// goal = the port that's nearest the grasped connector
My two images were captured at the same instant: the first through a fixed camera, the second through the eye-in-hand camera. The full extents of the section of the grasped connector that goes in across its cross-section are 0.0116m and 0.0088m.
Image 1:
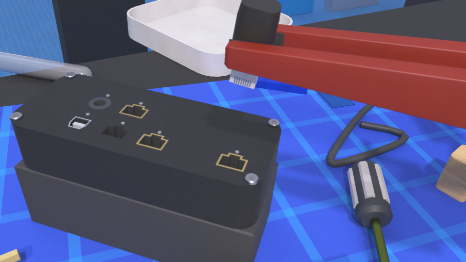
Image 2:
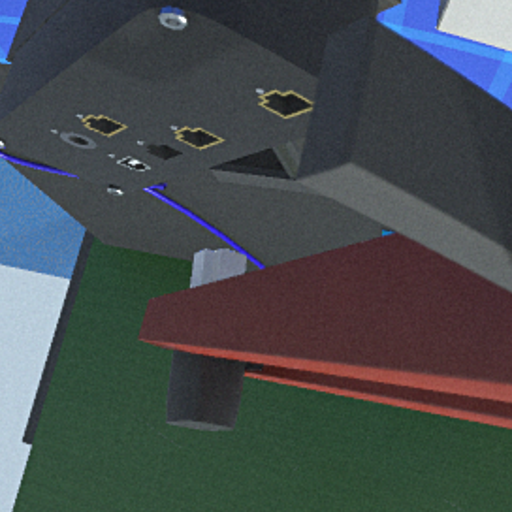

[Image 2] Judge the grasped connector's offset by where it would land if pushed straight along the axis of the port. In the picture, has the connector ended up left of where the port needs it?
Yes

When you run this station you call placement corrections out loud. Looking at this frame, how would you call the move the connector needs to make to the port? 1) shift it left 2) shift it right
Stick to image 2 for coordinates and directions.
2

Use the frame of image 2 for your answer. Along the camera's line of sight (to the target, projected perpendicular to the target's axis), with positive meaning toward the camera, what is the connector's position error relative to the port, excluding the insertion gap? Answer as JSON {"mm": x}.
{"mm": 3.7}

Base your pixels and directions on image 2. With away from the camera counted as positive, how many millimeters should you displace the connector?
3.7 mm

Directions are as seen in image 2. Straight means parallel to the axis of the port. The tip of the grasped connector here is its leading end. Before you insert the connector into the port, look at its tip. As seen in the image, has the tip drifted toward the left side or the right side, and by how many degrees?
The left side, 8 degrees

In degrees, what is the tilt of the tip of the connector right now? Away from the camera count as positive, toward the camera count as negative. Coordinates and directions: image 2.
+4°

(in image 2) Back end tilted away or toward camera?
toward
